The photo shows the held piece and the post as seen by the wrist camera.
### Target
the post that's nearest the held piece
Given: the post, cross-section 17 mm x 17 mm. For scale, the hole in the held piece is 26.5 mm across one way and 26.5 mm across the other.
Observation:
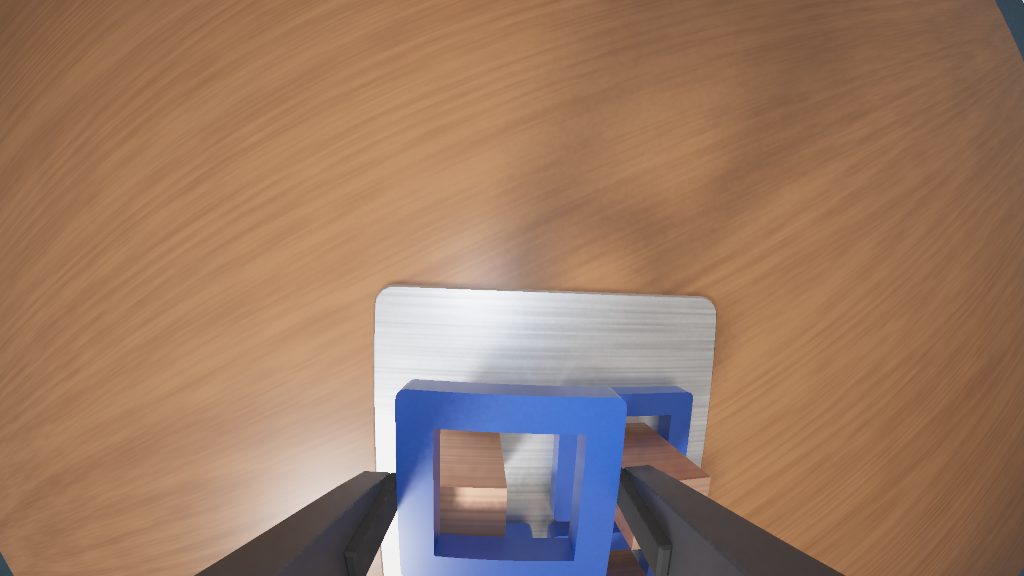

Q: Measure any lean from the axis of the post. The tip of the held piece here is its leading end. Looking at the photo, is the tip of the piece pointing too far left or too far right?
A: It's pointing too far right.
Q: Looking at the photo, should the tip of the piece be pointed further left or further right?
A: It should be pointed further left.
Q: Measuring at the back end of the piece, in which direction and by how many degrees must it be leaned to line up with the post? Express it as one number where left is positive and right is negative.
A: -3°
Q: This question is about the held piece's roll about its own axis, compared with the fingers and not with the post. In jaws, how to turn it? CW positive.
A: -4°
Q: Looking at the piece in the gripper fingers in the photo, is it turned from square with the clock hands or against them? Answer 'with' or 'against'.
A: with
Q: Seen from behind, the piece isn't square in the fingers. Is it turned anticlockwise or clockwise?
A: clockwise
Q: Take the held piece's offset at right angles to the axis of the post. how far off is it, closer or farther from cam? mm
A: closer, 10.3 mm
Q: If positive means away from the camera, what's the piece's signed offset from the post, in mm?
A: -10.3 mm
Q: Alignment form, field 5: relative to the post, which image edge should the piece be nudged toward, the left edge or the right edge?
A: Left edge
